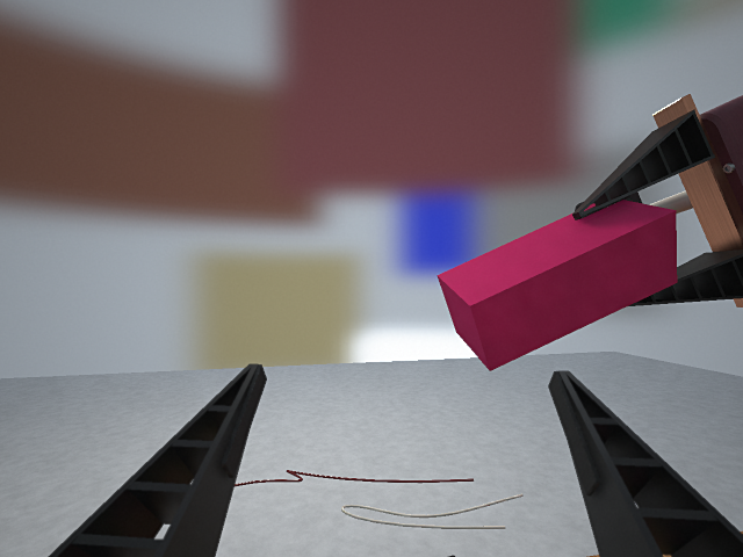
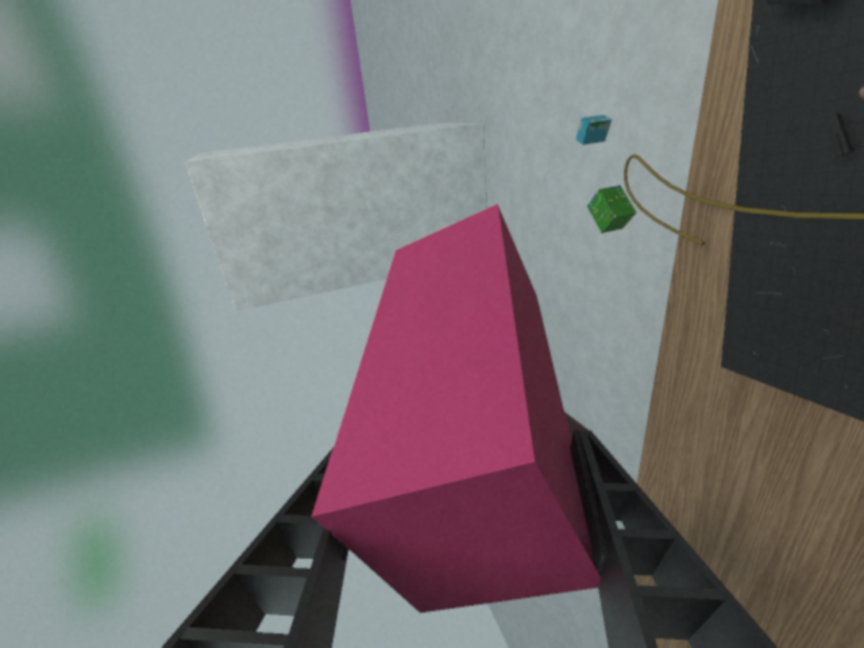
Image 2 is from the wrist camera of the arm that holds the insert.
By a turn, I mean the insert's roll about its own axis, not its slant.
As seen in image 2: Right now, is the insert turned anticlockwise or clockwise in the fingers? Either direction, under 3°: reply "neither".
anticlockwise
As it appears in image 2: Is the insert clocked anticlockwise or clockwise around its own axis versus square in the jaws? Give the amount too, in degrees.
24° anticlockwise
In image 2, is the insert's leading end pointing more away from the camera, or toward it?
away
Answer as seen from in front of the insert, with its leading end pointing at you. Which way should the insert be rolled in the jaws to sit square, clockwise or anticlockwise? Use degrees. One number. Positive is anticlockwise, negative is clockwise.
24
